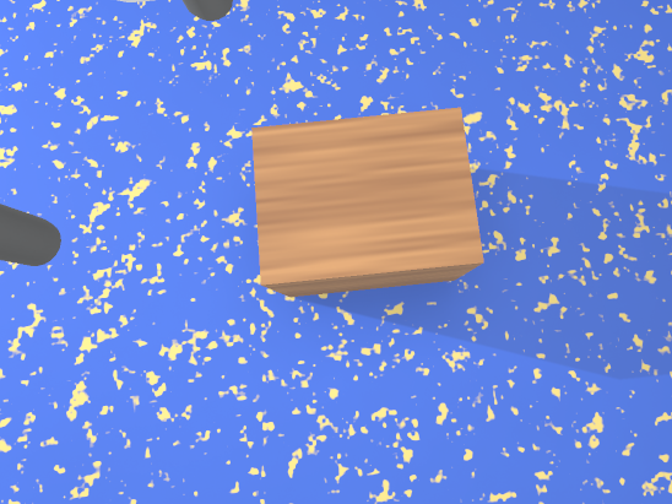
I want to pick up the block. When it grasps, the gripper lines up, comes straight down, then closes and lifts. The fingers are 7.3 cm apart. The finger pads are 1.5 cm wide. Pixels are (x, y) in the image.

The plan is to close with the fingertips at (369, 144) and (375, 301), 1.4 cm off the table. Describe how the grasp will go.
It's held firmly, and lifts cleanly.
